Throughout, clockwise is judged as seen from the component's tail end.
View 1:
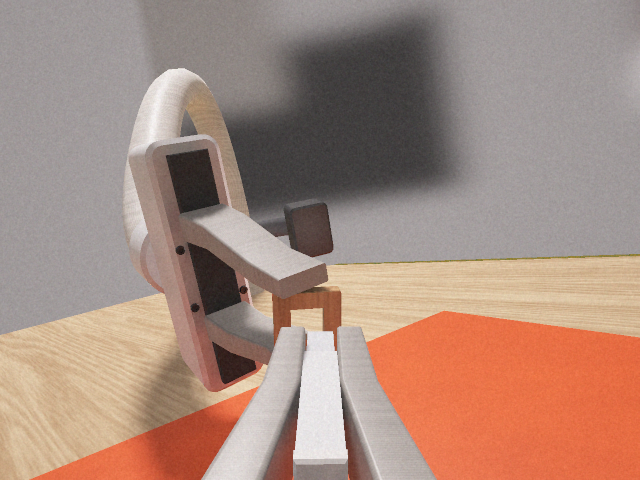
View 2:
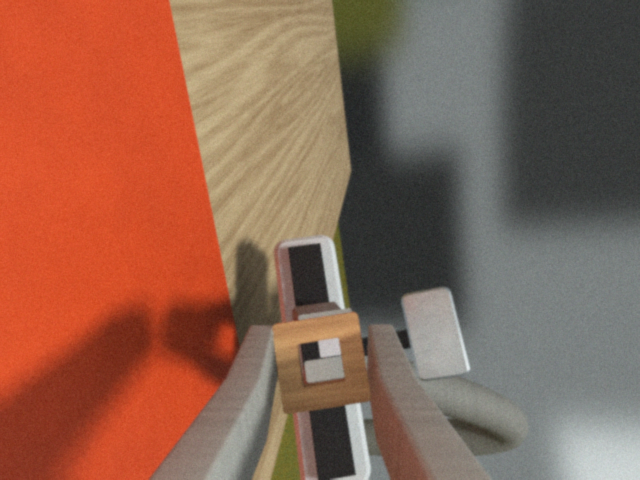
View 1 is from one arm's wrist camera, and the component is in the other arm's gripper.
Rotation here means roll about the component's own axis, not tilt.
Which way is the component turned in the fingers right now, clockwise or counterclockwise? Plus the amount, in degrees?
Counterclockwise, 8 degrees
